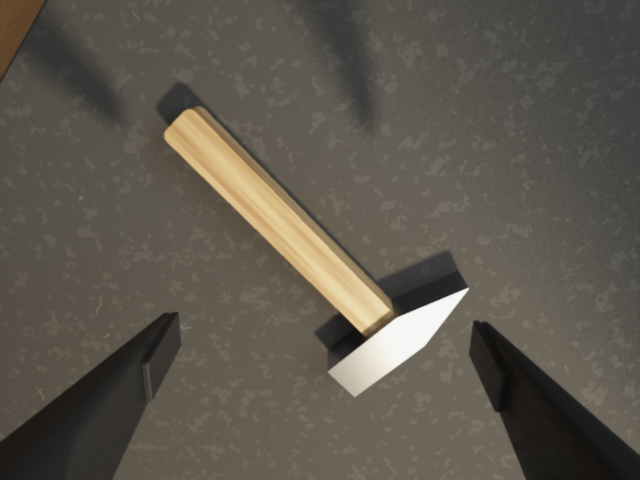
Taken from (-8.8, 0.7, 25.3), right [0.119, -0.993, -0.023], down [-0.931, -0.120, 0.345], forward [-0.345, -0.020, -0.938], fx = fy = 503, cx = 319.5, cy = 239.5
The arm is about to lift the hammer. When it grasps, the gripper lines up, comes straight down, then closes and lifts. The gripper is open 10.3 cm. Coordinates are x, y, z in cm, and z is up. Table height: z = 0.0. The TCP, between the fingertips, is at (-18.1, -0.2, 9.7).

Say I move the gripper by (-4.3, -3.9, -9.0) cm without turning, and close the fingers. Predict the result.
It's held firmly, and lifts cleanly.
